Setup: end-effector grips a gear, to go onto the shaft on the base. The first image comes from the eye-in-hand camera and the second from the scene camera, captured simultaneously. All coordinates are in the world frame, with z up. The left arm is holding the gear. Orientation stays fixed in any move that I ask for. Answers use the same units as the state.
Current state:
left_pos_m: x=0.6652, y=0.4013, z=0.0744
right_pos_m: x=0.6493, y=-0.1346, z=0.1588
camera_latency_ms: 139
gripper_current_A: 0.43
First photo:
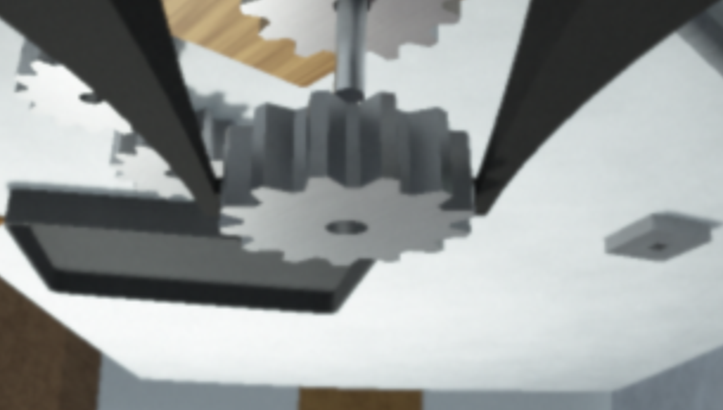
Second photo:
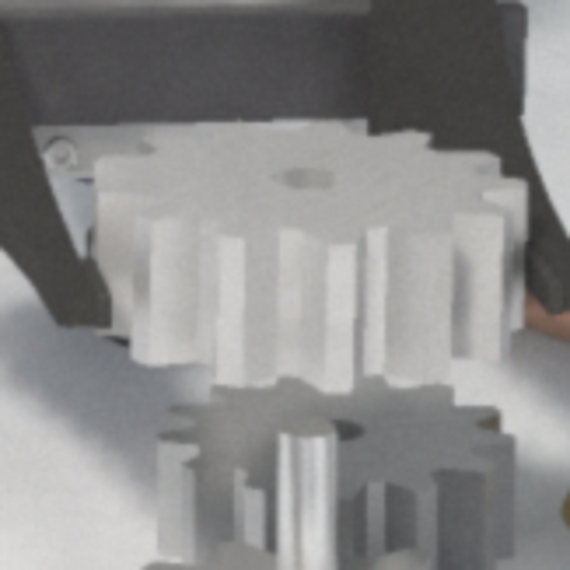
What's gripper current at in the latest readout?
0.43 A

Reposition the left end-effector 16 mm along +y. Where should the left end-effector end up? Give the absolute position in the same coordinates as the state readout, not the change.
x=0.6652, y=0.4173, z=0.0744
